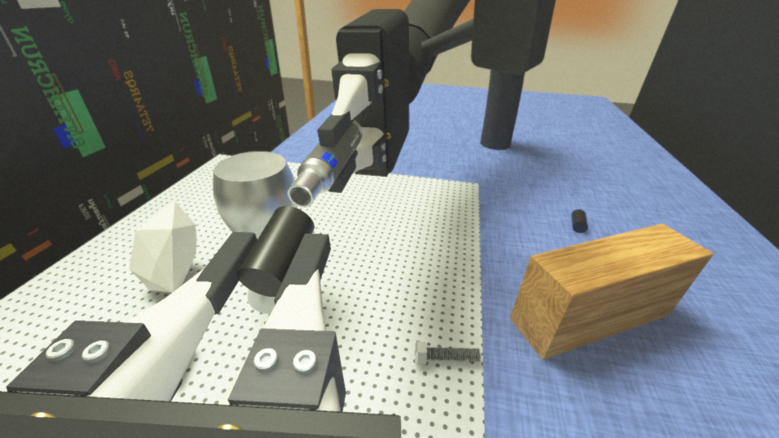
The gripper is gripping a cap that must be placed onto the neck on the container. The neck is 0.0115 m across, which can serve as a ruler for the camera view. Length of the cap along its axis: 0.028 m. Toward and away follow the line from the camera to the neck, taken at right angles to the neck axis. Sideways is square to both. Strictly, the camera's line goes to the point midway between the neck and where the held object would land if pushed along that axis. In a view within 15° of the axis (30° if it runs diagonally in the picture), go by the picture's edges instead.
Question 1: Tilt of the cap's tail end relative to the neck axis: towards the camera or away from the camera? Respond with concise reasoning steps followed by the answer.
If it were straight, the cap would be seen about 47° from end-on
It's seen about 53° from end-on
Its tail end leans 53 - 47 = 6° away from the camera, so its leading end points towards the camera
Final answer: away
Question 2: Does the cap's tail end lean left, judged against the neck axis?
no
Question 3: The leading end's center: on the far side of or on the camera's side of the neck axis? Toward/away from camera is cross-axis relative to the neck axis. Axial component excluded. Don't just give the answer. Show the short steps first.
Leading end at x=294, y=221, neck at x=300, y=196
Gap along the axis ≈ 15.9 mm
Pushed straight on, it lands at x=310, y=197
Its miss has a component of 5.0 px towards the camera
Scale that way ≈ 1.77 px/mm
Offset = 5.0 / 1.77 = 2.8 mm
Final answer: camera's side
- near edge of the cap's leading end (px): x=302, y=210
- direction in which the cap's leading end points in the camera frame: [0.19, -0.70, 0.68]
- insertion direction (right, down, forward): [0.21, -0.60, 0.77]
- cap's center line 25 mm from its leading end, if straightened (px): x=261, y=268
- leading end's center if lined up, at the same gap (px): x=283, y=219
